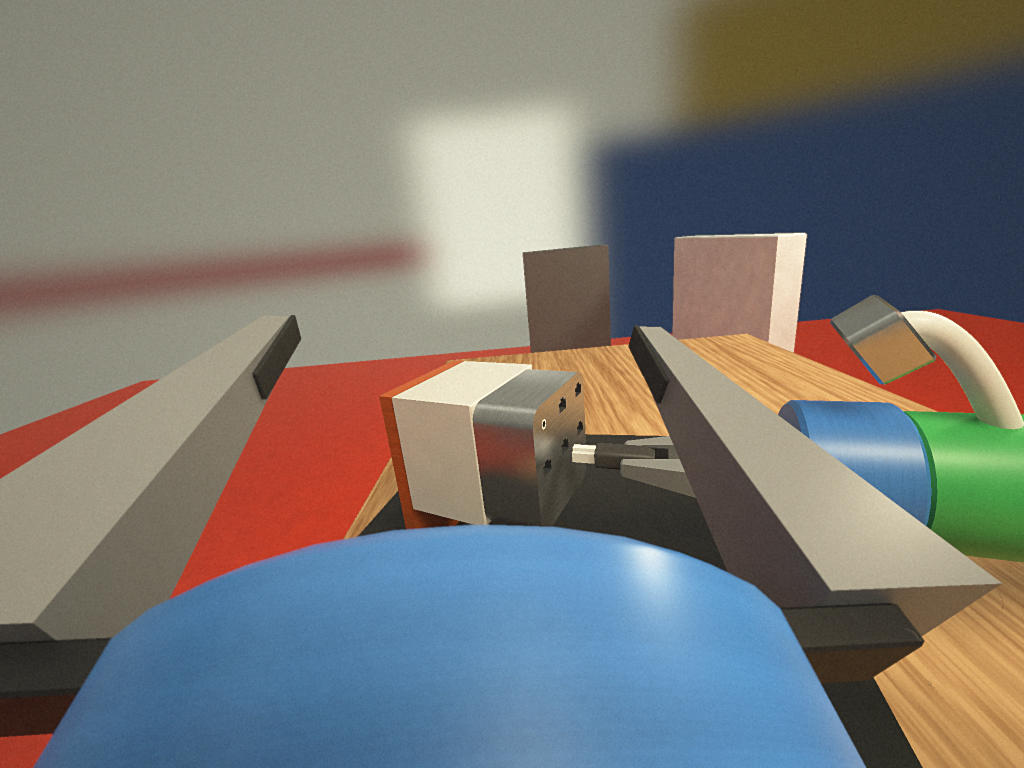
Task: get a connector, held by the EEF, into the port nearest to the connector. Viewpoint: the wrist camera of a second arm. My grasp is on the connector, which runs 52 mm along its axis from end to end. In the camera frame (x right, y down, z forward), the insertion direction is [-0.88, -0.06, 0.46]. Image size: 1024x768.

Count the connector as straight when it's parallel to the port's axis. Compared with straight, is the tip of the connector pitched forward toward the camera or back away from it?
The tip is pitched forward toward the camera.
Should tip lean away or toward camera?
away
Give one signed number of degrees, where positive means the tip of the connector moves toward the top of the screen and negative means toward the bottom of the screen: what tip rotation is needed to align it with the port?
4
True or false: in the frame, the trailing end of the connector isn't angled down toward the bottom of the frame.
True
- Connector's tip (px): [573, 453]
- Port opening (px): [565, 446]
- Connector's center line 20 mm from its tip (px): [603, 455]
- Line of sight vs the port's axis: 70 degrees
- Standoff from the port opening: 7.6 mm
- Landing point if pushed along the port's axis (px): [563, 451]
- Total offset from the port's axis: 4.5 mm
